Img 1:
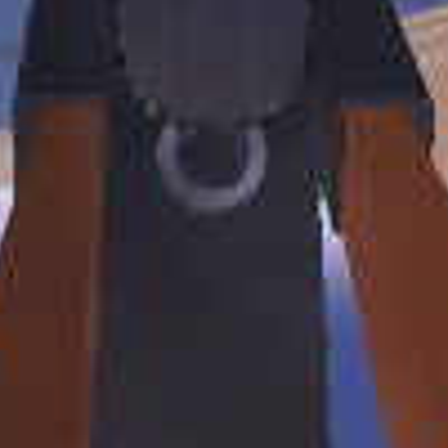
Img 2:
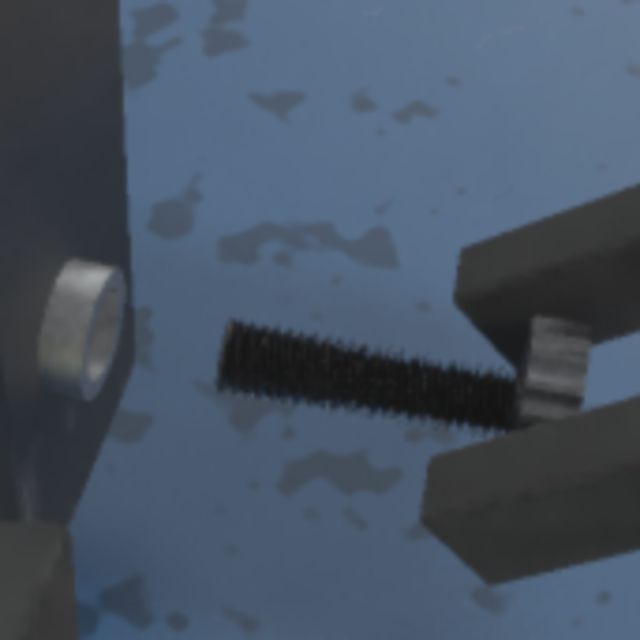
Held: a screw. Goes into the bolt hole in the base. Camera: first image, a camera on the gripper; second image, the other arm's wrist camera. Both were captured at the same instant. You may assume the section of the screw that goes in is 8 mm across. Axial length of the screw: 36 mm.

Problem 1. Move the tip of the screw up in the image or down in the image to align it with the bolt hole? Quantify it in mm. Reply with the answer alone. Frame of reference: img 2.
down, 0.8 mm
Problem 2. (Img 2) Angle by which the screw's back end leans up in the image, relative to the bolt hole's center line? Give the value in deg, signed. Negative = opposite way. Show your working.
Tip at [223, 354]
30 mm back along its center line: [516, 407]
If it were straight, that would be at [514, 421]
The difference has a component of 14.6 px up in the image
At about 10.02 px/mm, that's 14.6 / 10.02 = 1.5 mm
Its back end leans asin(1.5 / 30) = 3° that way, so its tip points down in the image
Answer: 3
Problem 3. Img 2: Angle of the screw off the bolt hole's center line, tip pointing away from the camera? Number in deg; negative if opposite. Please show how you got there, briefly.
If it were straight, the screw would be seen about 80° from end-on
It's seen about 83° from end-on
Its back end leans 83 - 80 = 3° away from the camera, so its tip points towards the camera
Answer: -3
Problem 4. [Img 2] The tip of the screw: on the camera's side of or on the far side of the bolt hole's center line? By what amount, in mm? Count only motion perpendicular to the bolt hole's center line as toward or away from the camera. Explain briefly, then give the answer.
Img 2: tip at [223, 354], bolt hole at [103, 334]
Img 1: tip at [192, 101], bolt hole at [213, 151]
Let g be the gap along the axis, d the offset away from img 2's camera, and s the offset downward in img 2
s ≈ -0.8 mm
In img 2 it looks 12.3 mm out along the axis: 0.97 g + 0.24 d = 12.3
In img 1 it looks -5.3 mm across the axis (right is positive): -0.96 d + 0.27 s = -5.3
Solving: g = 11.4 mm, d = 5.3 mm
Answer: far side, 5.3 mm
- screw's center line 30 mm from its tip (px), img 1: [209, 38]
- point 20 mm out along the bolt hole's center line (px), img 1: [236, 120]
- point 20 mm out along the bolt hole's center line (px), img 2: [298, 380]
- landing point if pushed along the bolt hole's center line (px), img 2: [117, 329]
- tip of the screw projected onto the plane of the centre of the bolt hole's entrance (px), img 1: [182, 120]
